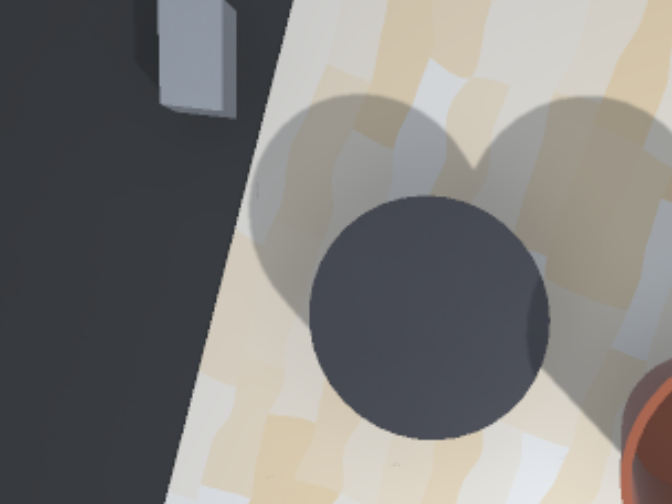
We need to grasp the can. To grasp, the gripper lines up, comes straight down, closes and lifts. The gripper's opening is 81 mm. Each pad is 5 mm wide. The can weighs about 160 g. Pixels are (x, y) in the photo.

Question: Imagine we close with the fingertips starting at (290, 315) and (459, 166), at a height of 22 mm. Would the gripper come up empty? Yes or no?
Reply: Yes
